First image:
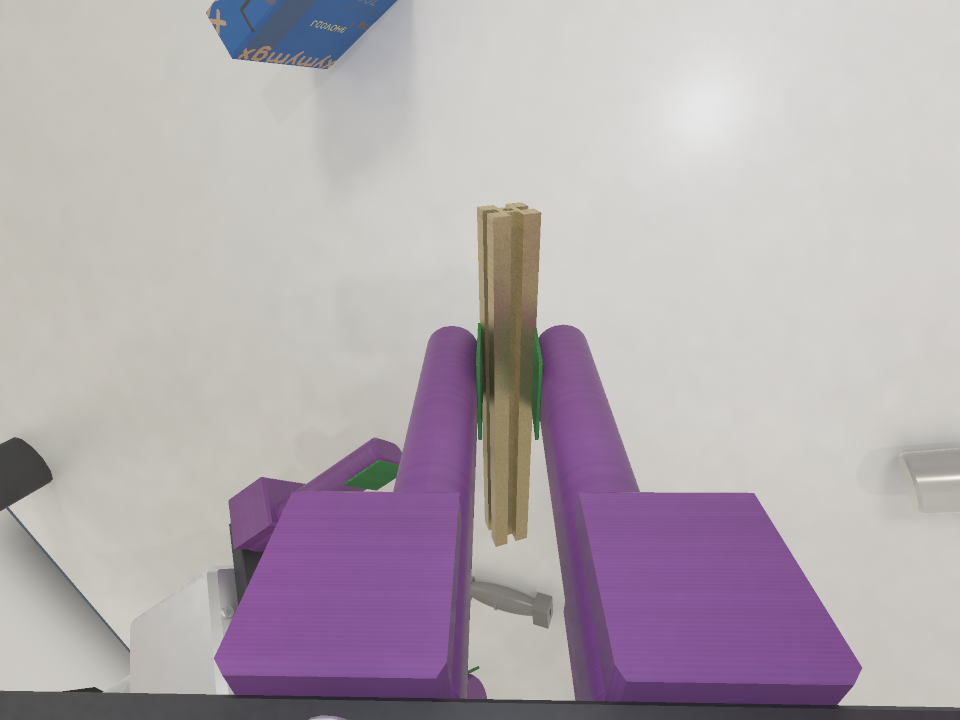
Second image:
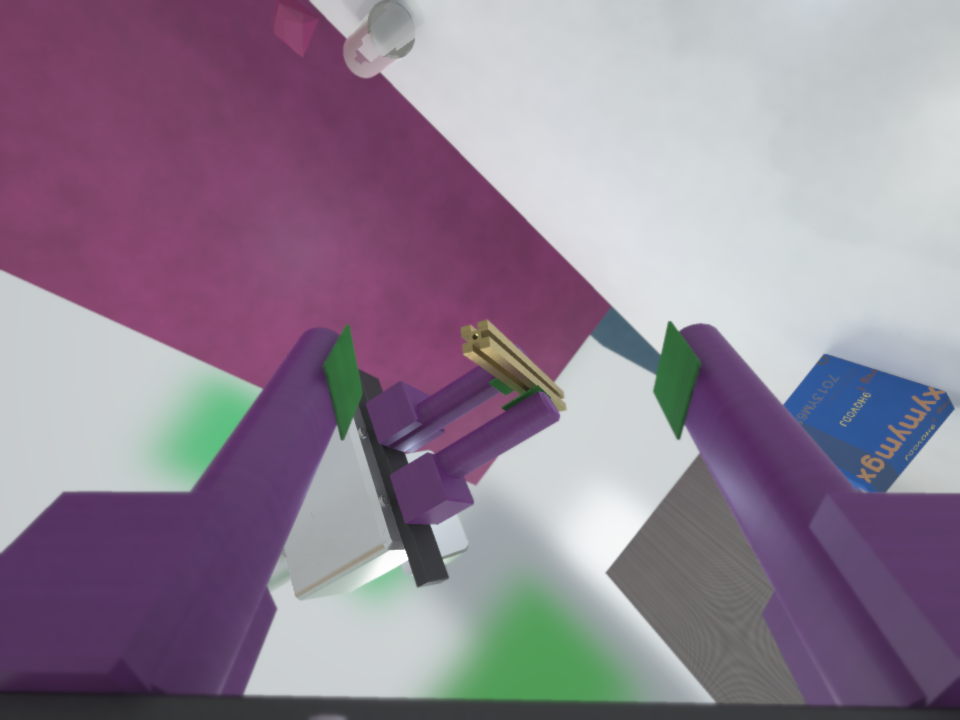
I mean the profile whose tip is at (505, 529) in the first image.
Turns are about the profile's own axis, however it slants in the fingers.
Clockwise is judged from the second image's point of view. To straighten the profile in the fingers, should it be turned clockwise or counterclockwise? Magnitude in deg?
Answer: counterclockwise, 20°

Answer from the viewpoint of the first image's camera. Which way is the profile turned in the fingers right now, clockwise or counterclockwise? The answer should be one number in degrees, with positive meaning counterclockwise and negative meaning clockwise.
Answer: 20
